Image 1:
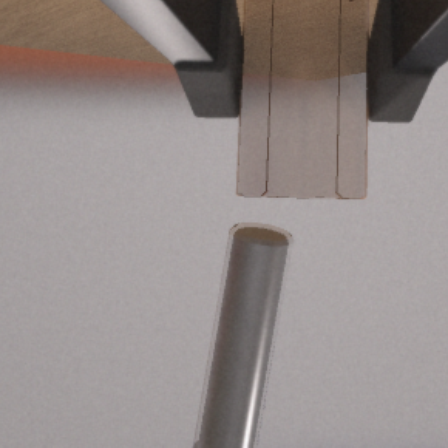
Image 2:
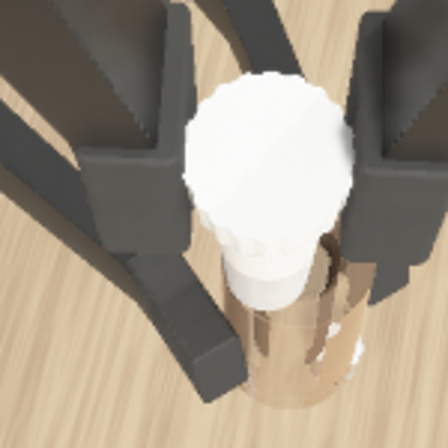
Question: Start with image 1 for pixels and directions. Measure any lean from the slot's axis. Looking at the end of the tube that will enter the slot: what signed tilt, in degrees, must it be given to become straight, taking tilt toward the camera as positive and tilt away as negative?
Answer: -12.0°

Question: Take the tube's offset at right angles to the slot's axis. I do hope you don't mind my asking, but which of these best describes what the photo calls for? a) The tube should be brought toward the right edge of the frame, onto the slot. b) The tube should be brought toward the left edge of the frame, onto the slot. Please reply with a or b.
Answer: a

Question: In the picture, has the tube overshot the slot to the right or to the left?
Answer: It has overshot to the left.

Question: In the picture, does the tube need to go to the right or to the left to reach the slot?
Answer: It needs to go to the right.

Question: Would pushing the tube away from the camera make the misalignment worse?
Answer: Yes

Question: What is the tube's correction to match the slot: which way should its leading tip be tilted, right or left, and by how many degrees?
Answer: Left, 7.9 degrees

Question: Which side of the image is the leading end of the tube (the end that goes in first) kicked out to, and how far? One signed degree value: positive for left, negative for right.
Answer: -7.9°
